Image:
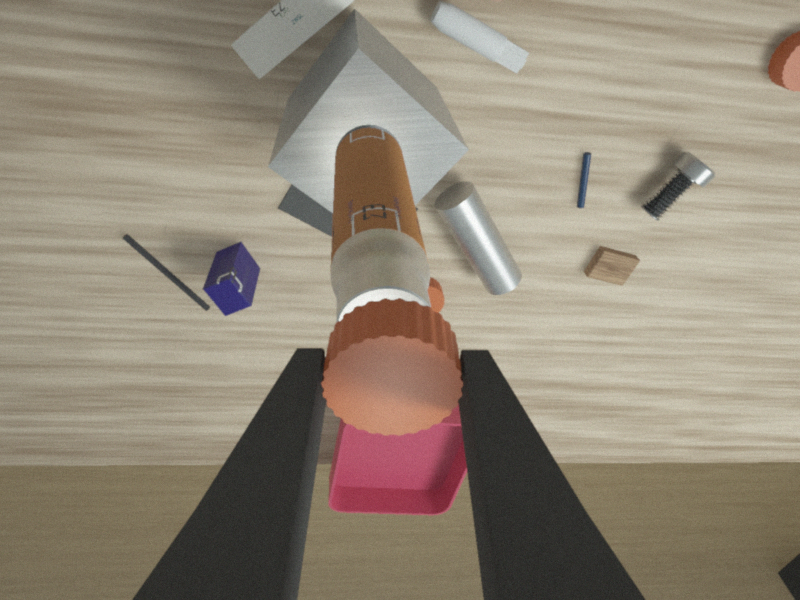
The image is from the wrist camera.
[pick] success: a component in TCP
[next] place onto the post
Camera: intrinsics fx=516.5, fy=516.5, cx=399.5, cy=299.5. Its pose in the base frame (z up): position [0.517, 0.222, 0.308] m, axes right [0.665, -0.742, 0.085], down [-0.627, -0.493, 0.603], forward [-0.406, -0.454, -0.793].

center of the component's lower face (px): (392, 350)
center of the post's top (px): (385, 326)
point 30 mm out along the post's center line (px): (394, 420)
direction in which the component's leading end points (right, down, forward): [-0.01, -0.59, 0.81]
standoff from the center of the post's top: 9.2 mm
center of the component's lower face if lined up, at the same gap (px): (387, 351)
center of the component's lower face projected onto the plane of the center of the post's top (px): (390, 325)
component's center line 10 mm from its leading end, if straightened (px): (396, 380)
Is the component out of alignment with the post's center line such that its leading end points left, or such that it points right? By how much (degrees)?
4° right
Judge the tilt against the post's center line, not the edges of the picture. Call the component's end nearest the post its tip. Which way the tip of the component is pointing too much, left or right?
It points too much to the right.
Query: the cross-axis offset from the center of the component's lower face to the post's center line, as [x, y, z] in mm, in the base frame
[-1.1, 0.6, 0.0]
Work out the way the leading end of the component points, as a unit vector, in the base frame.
[0.04, -0.07, -1.00]
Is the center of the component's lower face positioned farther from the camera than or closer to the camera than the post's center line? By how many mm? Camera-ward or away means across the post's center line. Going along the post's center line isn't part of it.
0.3 mm closer
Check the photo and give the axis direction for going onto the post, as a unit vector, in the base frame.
[0.00, 0.00, -1.00]
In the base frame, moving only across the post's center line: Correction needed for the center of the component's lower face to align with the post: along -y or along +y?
+y
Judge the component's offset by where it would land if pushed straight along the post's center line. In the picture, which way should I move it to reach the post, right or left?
left
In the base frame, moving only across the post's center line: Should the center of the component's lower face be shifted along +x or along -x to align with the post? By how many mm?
1.1 mm -x
